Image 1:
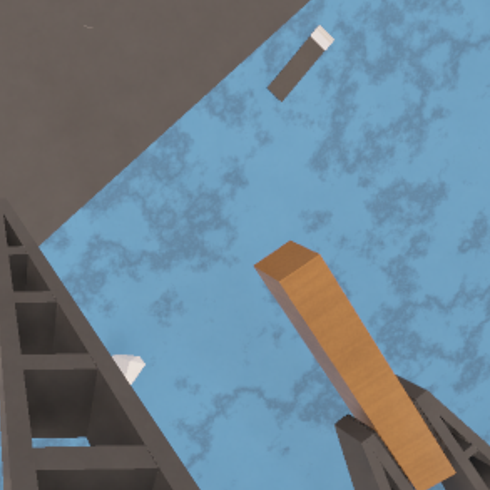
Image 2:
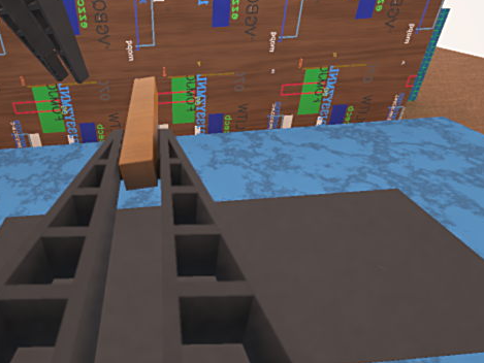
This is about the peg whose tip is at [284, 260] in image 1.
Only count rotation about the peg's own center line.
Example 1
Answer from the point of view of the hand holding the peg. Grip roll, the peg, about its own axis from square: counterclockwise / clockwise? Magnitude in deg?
Counterclockwise, 8 degrees
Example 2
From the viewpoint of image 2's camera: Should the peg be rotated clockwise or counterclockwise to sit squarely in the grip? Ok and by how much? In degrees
Clockwise, 8 degrees
